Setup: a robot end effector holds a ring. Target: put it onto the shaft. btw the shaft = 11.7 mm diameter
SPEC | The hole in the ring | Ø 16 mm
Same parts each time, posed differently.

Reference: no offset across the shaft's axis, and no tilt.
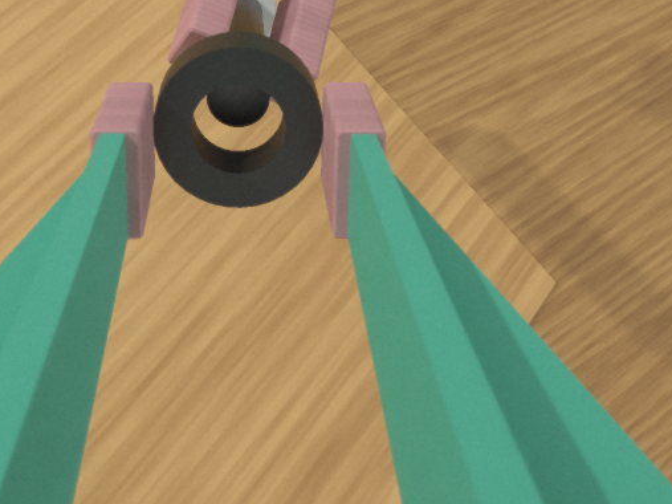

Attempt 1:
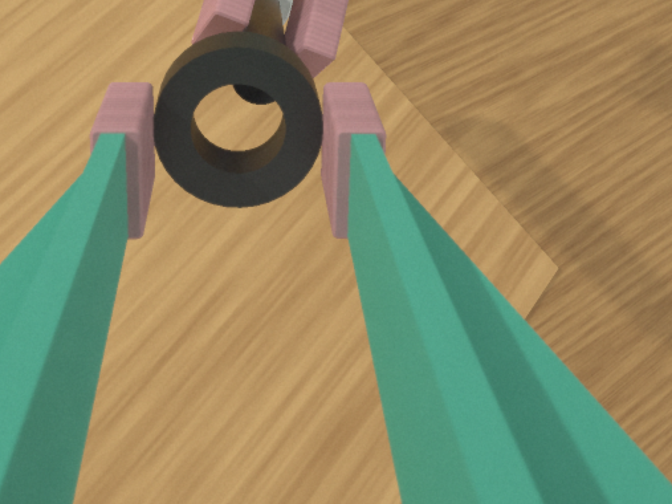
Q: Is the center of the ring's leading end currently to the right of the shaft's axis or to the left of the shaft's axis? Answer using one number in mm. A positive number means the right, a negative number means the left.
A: -4.4
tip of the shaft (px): x=261, y=76
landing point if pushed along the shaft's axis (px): x=238, y=79
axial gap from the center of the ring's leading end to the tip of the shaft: 17.5 mm

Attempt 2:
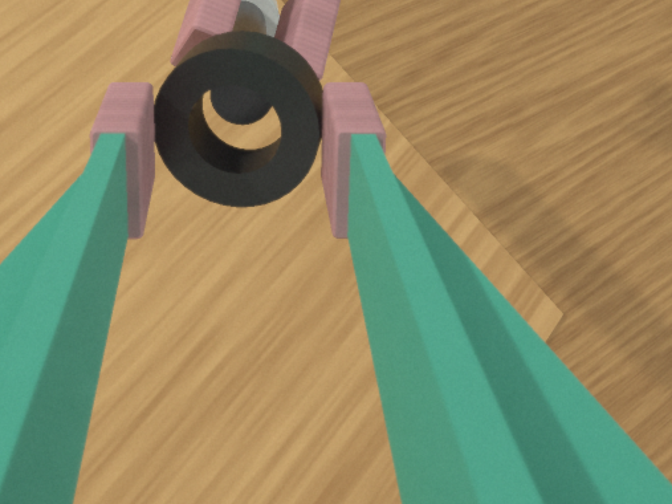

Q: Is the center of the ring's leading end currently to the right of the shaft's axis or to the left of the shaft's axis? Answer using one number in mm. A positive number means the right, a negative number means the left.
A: +0.7
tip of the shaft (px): x=242, y=94
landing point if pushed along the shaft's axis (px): x=246, y=101
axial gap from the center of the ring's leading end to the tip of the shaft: 4.1 mm

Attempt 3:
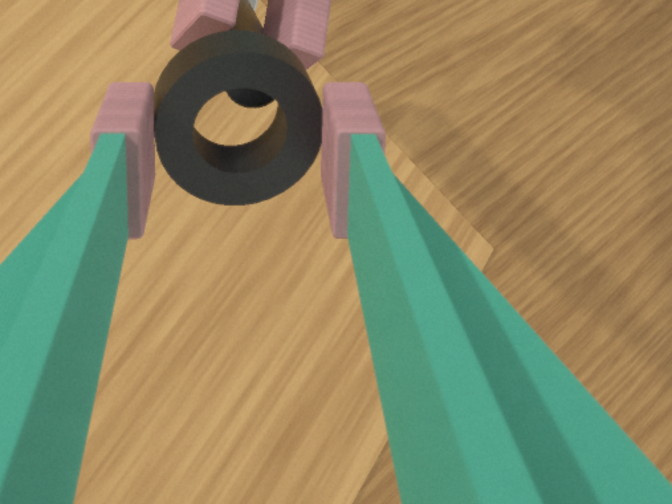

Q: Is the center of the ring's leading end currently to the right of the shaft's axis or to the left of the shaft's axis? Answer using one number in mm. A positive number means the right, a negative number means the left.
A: -5.3
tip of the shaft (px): x=254, y=78
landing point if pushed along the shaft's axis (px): x=227, y=88
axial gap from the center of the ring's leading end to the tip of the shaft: 9.4 mm

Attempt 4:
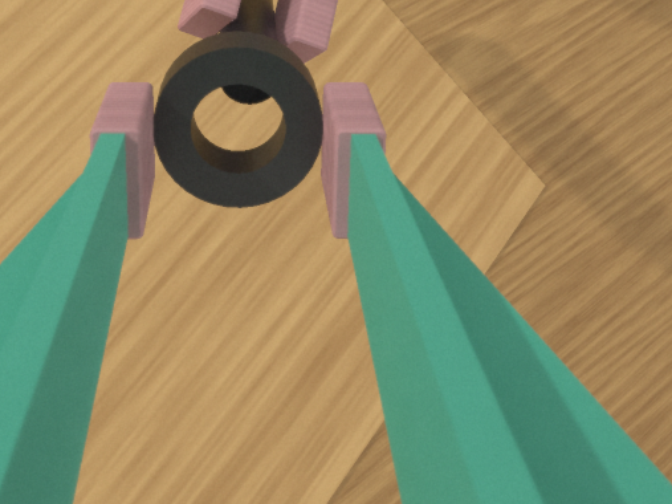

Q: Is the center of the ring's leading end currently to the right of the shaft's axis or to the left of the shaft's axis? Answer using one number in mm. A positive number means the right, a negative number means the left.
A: -2.4
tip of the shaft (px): x=250, y=76
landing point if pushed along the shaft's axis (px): x=237, y=82
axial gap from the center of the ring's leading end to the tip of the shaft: 10.7 mm
